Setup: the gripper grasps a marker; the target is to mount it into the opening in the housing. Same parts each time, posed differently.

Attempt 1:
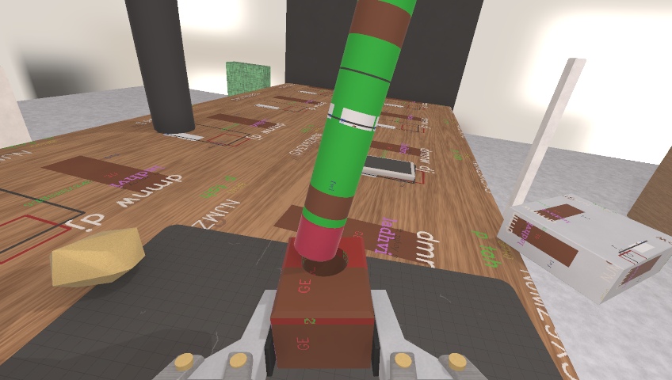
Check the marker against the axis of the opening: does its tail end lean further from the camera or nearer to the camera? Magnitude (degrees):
6.1 degrees further
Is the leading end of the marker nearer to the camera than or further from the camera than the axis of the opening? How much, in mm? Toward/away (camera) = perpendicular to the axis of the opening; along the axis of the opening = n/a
2.4 mm further
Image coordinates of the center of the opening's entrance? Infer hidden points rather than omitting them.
[324, 259]
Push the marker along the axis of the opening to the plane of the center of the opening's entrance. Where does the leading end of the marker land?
[314, 255]

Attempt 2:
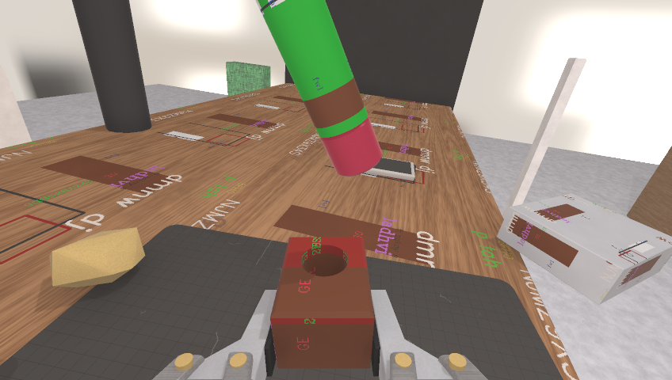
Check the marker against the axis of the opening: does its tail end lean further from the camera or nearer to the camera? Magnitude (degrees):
2.4 degrees nearer
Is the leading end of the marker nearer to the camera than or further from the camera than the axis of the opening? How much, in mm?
3.6 mm further
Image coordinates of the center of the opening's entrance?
[324, 259]
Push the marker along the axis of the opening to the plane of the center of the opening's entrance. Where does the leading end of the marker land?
[356, 254]

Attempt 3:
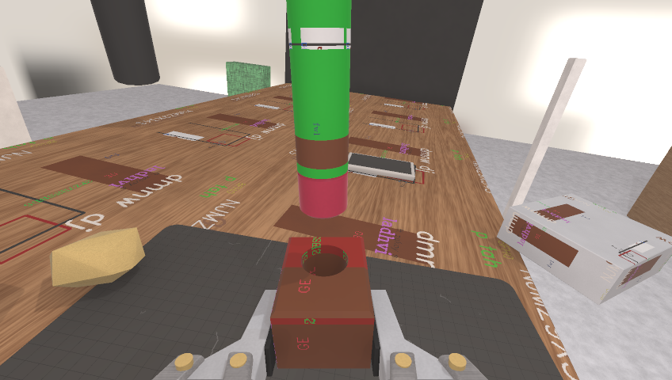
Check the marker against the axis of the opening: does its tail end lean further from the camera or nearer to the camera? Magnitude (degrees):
0.0 degrees
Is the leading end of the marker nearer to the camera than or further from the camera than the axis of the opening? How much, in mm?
0.0 mm
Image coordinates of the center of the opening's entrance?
[324, 259]
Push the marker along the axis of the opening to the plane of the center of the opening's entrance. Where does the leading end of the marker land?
[324, 259]

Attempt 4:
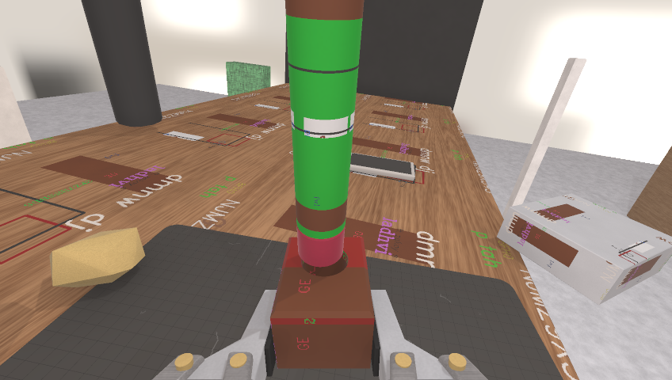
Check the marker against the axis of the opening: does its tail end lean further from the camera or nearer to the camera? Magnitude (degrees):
9.9 degrees nearer
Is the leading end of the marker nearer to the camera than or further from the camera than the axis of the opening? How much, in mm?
2.0 mm nearer
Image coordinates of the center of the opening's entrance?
[324, 259]
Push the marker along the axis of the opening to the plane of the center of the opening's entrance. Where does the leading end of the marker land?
[321, 263]

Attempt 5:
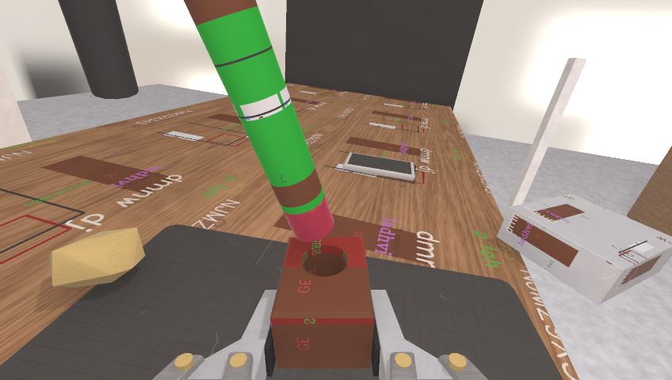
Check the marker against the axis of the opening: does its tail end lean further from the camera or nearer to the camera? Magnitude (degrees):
6.3 degrees nearer
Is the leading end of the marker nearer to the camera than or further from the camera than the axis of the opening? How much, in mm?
8.3 mm further
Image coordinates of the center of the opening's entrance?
[324, 259]
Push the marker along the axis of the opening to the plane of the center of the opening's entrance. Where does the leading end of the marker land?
[315, 246]

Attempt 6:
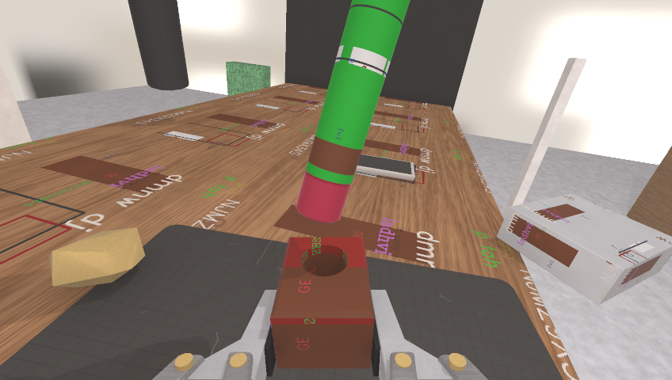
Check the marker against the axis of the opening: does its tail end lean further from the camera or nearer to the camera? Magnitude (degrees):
10.5 degrees further
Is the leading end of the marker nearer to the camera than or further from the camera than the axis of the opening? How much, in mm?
1.5 mm further
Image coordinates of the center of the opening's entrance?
[324, 259]
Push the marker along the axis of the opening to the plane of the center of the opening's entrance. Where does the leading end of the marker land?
[318, 257]

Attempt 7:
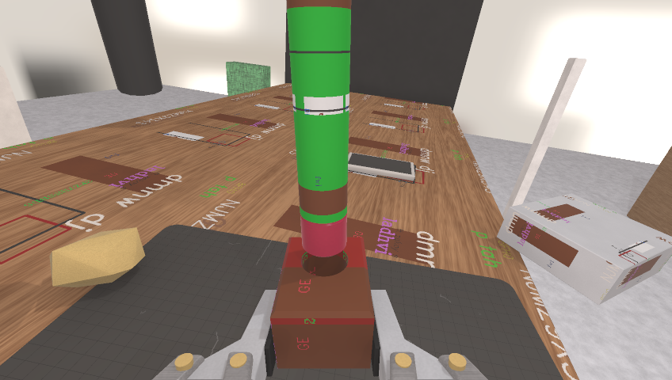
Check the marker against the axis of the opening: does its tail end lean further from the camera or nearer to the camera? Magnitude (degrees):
0.0 degrees
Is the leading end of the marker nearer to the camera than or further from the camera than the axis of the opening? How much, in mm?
0.2 mm further
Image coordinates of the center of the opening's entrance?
[324, 259]
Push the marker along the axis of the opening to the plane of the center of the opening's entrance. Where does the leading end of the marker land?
[324, 259]

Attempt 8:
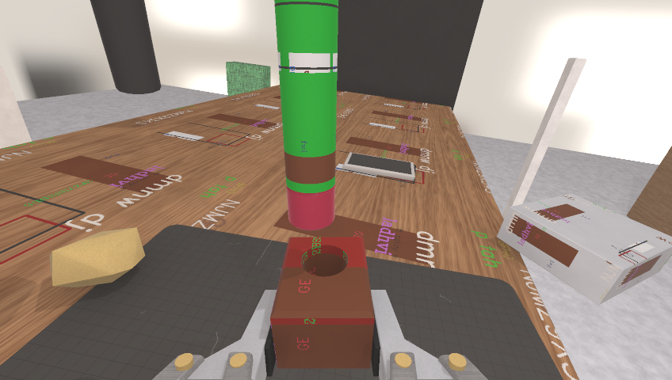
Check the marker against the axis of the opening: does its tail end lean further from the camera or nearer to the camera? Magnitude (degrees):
0.5 degrees further
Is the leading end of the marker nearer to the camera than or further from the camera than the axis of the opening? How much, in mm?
1.6 mm further
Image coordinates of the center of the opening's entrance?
[324, 259]
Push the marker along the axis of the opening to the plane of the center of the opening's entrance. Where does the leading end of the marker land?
[313, 257]
